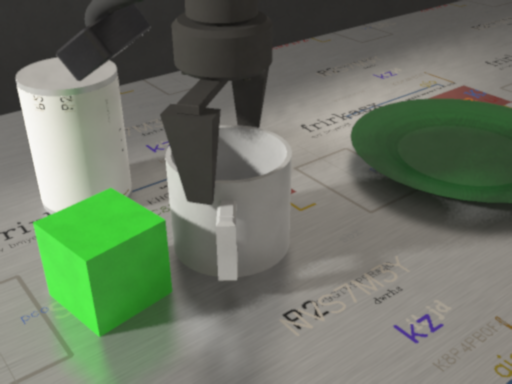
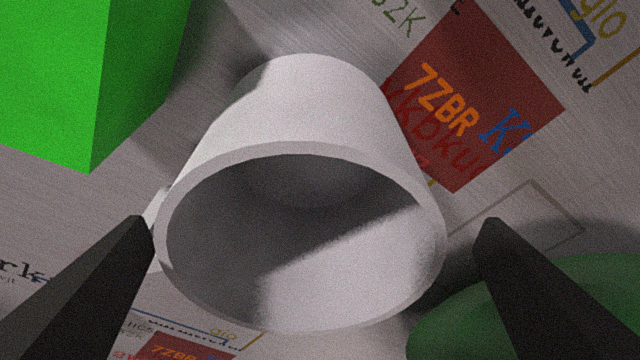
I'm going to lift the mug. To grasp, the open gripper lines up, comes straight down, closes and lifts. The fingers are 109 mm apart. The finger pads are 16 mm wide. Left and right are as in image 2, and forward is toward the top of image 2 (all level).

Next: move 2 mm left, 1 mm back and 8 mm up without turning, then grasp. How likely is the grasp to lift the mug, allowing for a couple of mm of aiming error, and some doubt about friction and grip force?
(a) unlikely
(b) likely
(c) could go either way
b
